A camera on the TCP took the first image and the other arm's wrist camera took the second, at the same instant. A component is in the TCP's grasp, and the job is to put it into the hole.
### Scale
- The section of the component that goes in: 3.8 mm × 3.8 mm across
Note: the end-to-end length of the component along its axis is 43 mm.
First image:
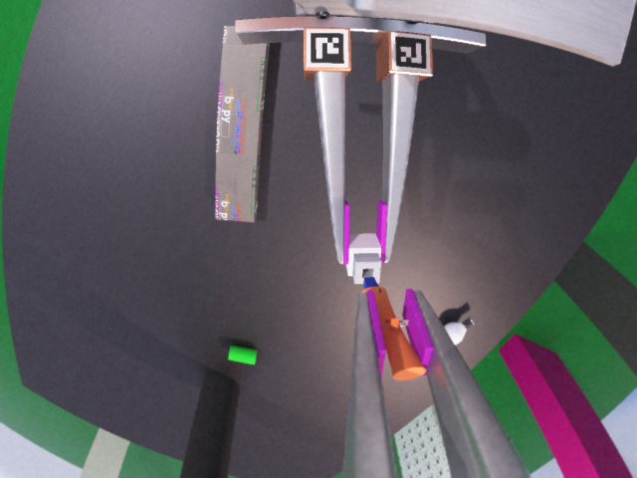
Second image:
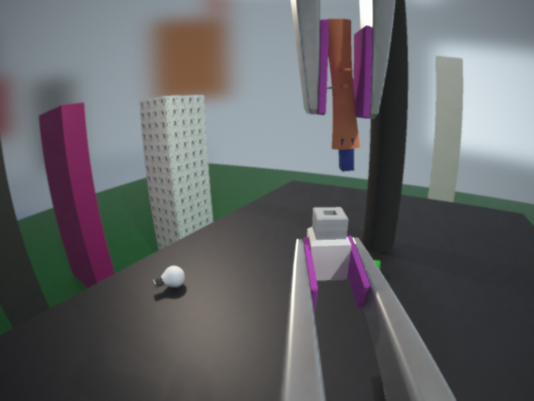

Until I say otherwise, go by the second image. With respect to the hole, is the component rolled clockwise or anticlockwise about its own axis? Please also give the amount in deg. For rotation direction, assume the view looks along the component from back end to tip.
Can't tell exactly from this view: probably between 14° clockwise and 13° anticlockwise. A closer look or another angle would help.
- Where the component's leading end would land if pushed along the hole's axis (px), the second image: (343, 220)
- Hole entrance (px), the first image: (368, 273)
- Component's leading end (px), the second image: (346, 169)
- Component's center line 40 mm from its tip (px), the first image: (405, 364)

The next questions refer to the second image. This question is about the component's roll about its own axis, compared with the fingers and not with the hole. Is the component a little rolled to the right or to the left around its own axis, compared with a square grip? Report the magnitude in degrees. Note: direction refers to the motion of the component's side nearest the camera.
Hard to tell from this view: somewhere between 11° left and 17° right. I'd look again from closer, or from another side.

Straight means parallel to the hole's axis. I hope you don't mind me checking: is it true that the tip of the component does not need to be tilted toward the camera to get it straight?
No

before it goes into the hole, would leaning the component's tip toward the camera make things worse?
no
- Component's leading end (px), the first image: (368, 281)
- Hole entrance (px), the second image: (330, 212)
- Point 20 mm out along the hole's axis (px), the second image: (332, 152)
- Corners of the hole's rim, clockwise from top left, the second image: (322, 210), (335, 210), (337, 214), (324, 215)

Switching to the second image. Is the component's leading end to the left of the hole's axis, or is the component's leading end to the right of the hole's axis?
Right

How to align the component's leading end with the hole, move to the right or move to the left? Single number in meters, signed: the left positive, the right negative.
+0.004

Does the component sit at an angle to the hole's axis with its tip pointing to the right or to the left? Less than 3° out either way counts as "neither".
Right

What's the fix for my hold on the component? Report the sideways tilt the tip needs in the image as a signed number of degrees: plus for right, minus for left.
-4°
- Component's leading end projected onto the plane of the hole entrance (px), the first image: (362, 258)

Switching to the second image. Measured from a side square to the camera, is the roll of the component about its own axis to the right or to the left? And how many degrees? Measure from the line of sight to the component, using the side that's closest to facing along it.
Can't tell exactly from this view: somewhere between 5° right and 41° right. A closer look or another angle would help.
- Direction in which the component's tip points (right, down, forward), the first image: [-0.11, -0.42, 0.90]

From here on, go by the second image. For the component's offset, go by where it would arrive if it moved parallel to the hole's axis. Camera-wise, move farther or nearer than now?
Farther

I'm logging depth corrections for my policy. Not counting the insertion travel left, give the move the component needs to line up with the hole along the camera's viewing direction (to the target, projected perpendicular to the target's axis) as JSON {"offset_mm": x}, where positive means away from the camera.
{"offset_mm": 6}
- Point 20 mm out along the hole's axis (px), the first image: (376, 304)
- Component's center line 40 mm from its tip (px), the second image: (337, 31)

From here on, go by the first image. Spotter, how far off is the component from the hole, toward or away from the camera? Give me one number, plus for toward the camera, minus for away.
+8 mm

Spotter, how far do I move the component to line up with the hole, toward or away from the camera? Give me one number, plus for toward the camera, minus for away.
-8 mm
